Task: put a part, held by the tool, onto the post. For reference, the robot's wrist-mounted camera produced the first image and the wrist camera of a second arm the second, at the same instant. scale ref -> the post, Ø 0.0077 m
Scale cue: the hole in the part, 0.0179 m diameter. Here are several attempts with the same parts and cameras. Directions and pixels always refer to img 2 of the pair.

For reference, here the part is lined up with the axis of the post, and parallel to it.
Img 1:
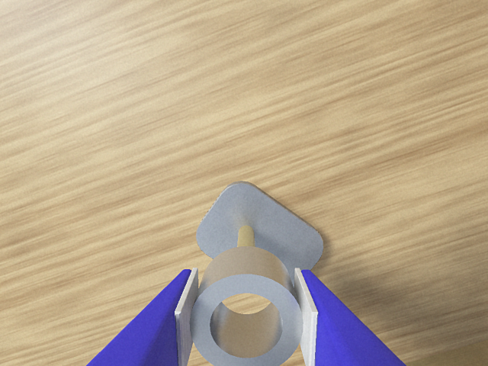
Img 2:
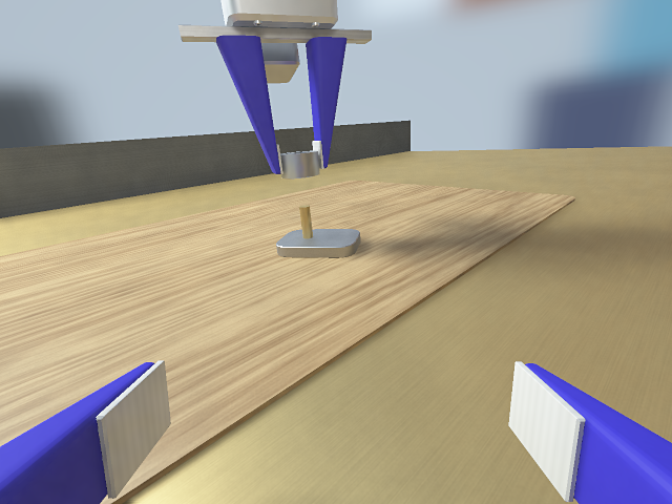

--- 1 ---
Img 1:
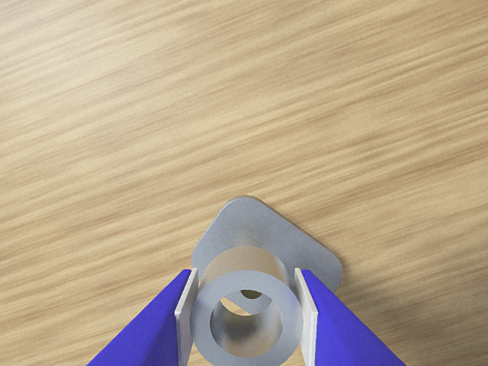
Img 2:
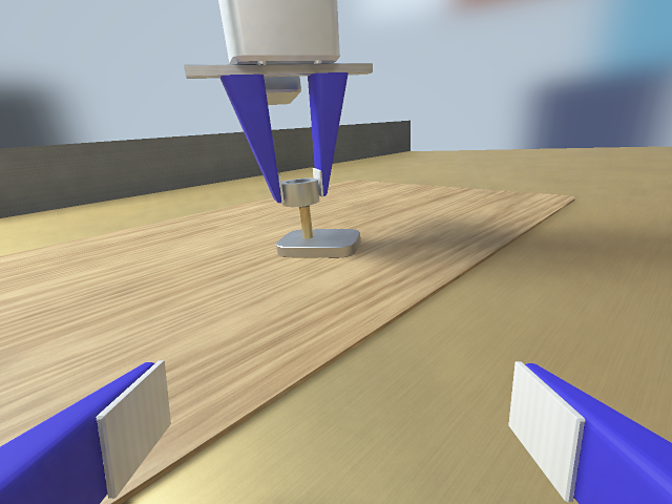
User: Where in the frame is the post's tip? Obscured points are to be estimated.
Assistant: (304, 206)
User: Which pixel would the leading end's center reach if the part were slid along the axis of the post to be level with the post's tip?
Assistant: (301, 206)
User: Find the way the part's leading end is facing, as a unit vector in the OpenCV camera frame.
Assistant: [0.08, 0.93, 0.35]

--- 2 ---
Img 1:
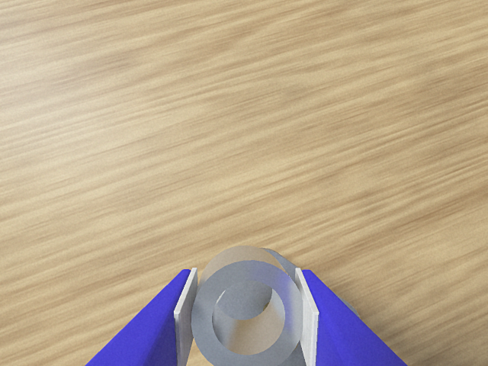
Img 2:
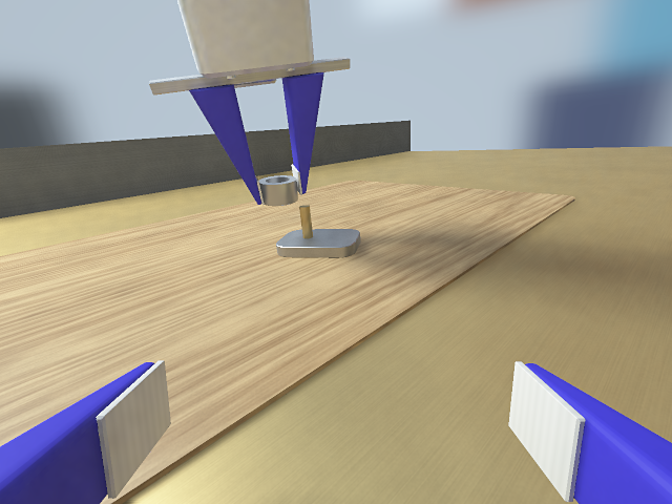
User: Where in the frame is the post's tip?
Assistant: (304, 206)
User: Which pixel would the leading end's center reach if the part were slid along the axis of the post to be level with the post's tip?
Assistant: (280, 205)
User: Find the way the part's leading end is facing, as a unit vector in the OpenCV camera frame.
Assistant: [0.04, 0.89, 0.45]

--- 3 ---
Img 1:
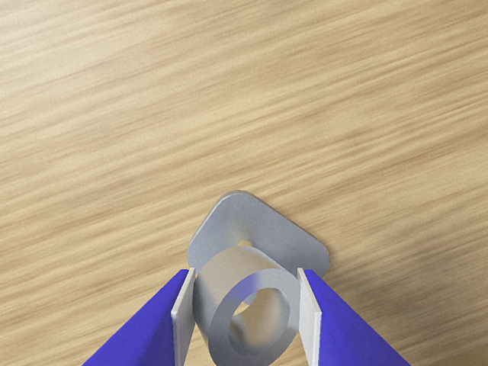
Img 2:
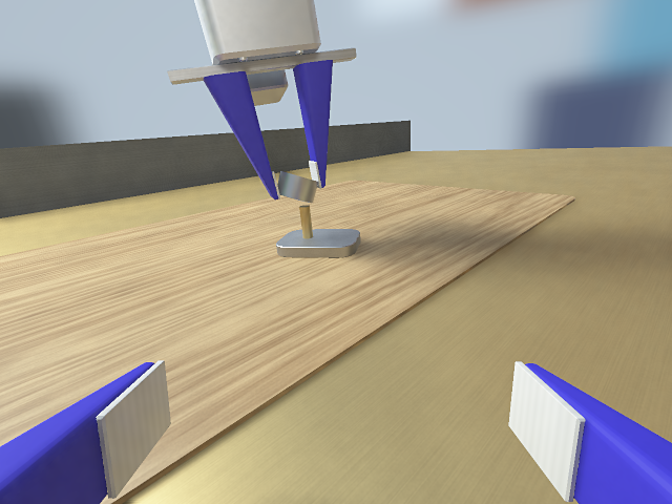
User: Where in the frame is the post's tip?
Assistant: (304, 206)
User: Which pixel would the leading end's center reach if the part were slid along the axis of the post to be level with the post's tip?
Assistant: (295, 207)
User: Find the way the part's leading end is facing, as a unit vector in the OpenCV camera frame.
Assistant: [-0.27, 0.94, 0.20]
